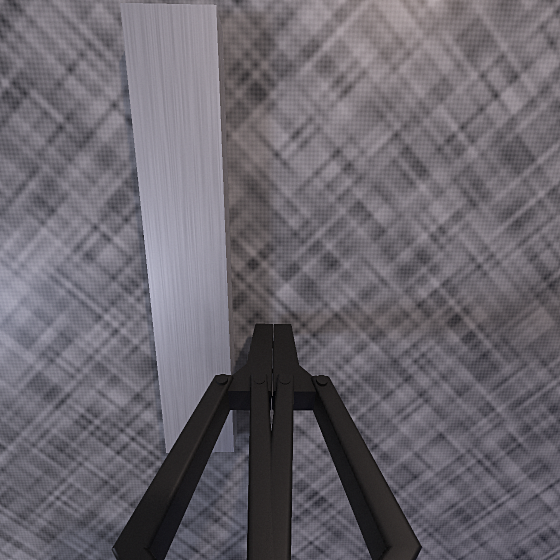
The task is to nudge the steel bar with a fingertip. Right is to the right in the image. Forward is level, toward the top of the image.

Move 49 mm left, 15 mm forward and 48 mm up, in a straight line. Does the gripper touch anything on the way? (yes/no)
no

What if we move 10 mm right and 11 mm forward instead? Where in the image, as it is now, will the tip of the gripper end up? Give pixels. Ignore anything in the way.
[290, 314]

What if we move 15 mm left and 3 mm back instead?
[245, 337]

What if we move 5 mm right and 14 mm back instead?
[282, 355]
